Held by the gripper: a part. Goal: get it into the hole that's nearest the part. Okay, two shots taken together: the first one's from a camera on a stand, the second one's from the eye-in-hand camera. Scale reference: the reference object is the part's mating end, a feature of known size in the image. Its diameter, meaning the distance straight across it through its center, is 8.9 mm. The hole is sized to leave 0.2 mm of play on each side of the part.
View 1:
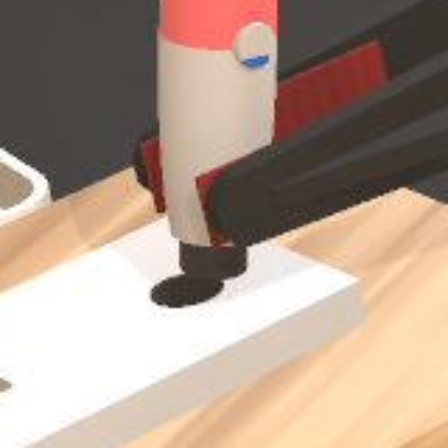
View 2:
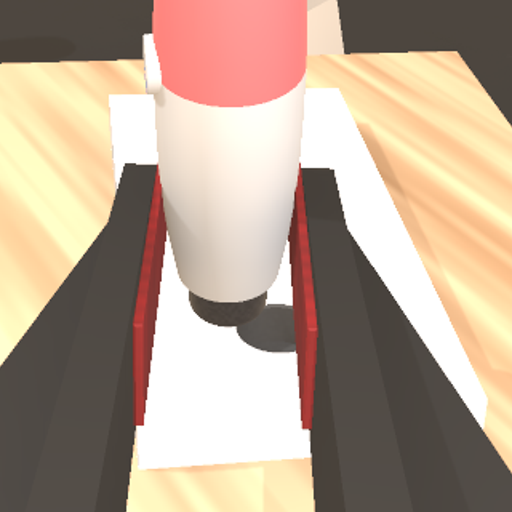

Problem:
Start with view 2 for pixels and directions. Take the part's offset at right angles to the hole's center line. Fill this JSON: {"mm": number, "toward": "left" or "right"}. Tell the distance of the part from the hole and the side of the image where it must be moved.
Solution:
{"mm": 6, "toward": "right"}
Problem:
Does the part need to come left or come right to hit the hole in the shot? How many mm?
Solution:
Right, 6 mm
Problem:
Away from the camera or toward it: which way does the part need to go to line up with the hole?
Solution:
away
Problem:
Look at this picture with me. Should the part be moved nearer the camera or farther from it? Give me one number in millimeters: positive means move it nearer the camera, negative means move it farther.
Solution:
-2 mm
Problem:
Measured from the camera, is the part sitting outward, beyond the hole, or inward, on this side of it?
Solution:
Inward
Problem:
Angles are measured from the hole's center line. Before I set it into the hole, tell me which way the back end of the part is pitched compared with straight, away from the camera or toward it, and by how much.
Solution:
Toward the camera by 11°
